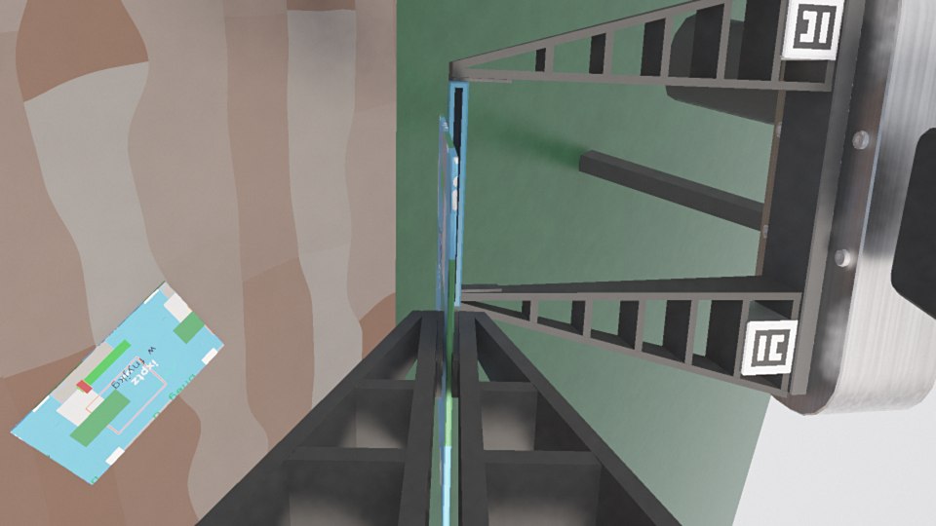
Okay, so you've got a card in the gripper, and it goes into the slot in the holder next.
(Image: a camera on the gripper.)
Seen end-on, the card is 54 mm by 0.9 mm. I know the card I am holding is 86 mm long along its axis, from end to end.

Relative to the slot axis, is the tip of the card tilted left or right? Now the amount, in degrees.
1° left

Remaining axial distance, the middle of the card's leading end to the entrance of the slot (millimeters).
Can't tell exactly from nearly end-on: probably 3 to 24 mm. A look from the side would help.

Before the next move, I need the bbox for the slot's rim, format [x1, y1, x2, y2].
[447, 88, 462, 300]

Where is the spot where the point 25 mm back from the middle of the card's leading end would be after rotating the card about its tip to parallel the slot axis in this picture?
(438, 250)

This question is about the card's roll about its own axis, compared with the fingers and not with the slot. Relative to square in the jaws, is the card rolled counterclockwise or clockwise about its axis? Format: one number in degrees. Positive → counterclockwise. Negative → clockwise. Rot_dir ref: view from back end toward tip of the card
0

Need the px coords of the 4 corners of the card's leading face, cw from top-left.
(439, 119), (443, 119), (438, 328), (435, 328)

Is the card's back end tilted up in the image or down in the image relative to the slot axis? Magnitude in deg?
1° down

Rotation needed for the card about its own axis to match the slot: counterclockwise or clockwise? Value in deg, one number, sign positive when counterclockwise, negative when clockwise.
-1

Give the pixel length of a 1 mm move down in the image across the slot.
3.9

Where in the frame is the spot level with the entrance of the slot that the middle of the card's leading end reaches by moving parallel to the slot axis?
(439, 218)

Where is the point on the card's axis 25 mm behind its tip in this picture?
(441, 251)

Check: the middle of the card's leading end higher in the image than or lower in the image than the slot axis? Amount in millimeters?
5.1 mm lower

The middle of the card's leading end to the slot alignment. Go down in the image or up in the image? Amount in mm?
5.1 mm up

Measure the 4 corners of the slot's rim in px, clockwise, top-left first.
(454, 88), (462, 89), (455, 300), (447, 300)

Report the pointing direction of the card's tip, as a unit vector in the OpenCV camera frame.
[-0.06, -0.25, 0.97]

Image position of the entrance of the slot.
(455, 198)

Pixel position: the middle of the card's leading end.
(439, 227)

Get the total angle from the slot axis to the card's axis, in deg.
1
